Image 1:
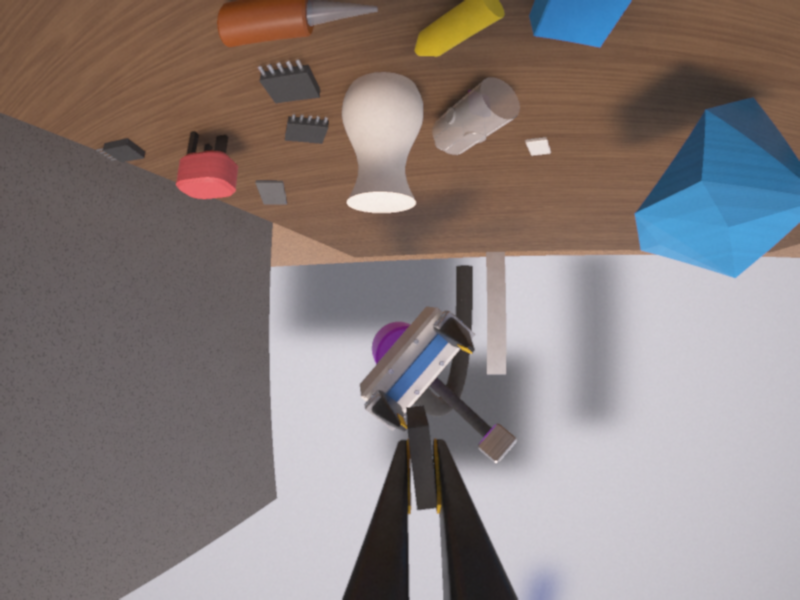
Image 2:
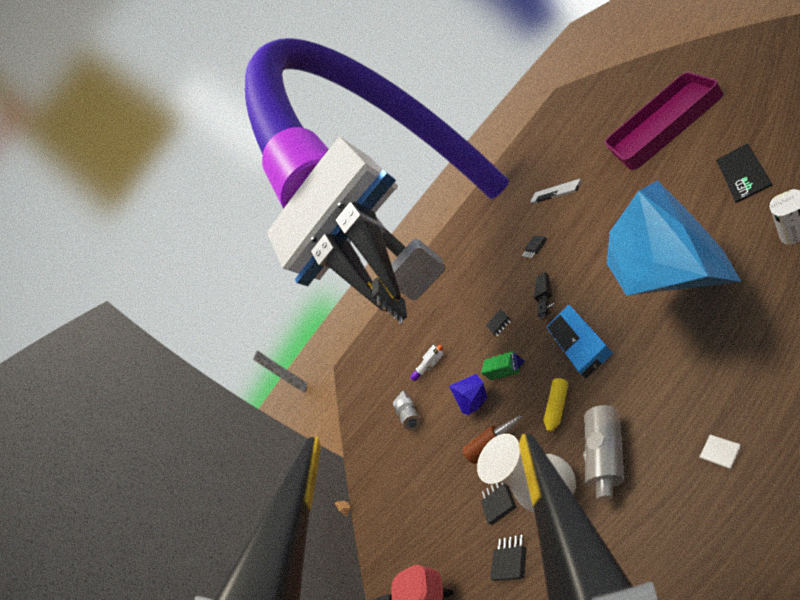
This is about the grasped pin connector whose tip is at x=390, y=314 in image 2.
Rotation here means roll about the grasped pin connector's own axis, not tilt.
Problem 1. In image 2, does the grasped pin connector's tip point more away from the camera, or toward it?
toward

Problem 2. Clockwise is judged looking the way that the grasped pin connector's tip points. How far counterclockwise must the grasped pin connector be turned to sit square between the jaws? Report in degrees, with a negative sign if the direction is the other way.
-6

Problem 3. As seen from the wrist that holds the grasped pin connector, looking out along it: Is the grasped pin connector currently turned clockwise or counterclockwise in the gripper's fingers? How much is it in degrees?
6° counterclockwise

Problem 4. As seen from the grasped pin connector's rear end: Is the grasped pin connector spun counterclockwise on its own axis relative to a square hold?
yes

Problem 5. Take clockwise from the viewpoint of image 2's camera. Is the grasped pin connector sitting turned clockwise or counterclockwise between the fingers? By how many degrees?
6° clockwise
